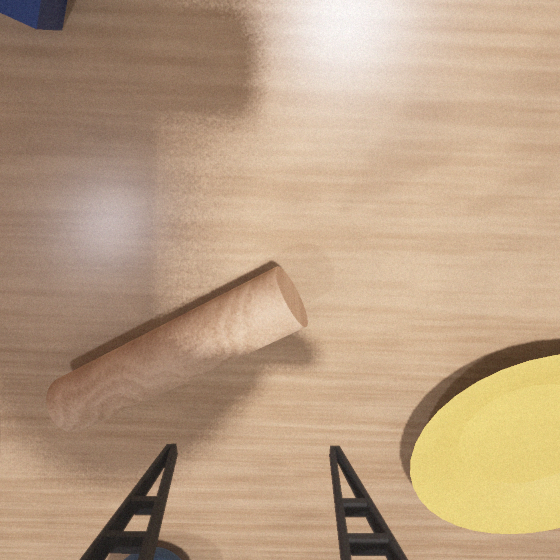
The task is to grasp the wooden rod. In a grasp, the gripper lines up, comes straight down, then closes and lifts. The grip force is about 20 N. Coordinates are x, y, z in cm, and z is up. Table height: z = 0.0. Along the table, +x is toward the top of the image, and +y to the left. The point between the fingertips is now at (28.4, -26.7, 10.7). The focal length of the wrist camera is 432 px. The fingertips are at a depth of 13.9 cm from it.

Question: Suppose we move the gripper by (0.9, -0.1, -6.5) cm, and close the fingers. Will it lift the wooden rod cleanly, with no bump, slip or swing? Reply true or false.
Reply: false

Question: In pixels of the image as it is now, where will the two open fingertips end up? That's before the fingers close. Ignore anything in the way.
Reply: (207, 312) and (317, 314)
